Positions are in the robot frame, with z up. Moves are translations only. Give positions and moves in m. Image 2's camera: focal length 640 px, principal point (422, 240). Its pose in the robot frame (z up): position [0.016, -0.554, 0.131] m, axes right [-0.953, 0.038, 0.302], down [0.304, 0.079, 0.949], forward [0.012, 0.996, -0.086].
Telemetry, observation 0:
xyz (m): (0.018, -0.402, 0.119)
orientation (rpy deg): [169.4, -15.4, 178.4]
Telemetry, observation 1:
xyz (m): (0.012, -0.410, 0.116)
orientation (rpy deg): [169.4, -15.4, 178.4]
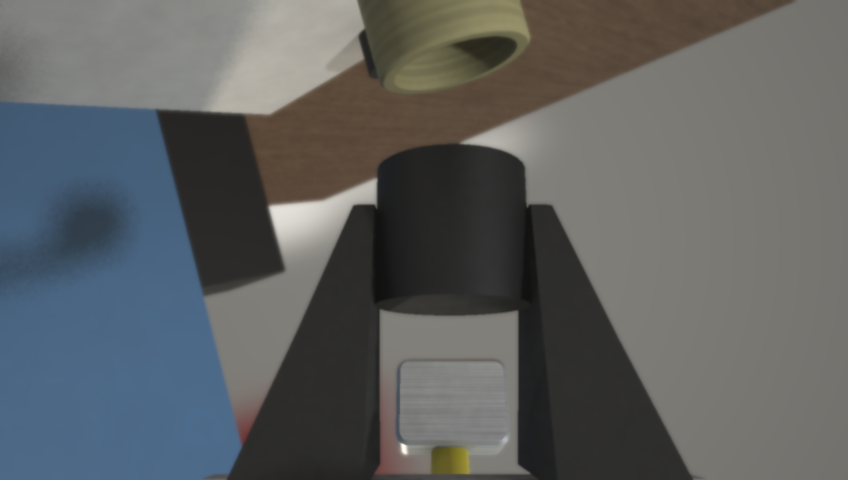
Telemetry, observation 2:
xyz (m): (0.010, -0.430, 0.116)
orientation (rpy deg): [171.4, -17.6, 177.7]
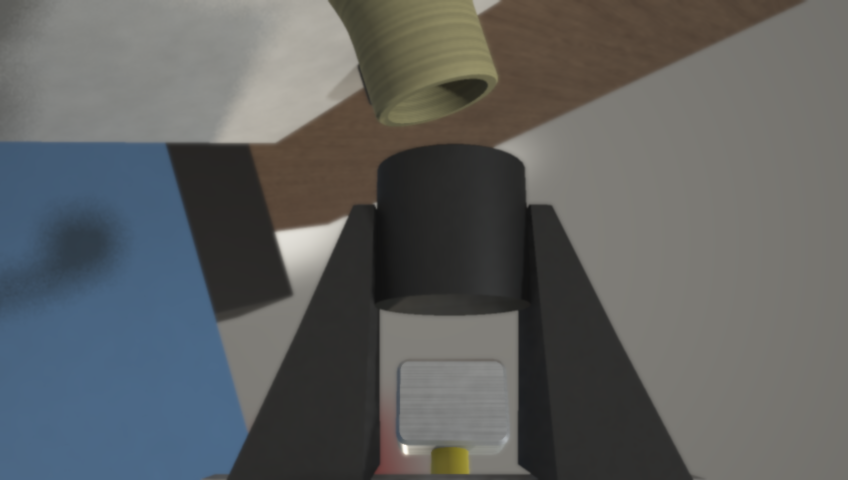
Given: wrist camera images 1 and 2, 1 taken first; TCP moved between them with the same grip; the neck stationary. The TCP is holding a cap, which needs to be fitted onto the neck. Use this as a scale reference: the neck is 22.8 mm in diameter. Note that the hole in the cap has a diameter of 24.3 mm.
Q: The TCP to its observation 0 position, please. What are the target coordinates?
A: (0.018, -0.402, 0.119)
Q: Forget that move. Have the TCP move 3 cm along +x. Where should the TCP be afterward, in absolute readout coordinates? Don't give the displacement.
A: (0.040, -0.430, 0.116)
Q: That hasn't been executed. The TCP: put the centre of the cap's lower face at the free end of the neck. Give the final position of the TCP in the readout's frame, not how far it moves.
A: (0.009, -0.441, 0.105)
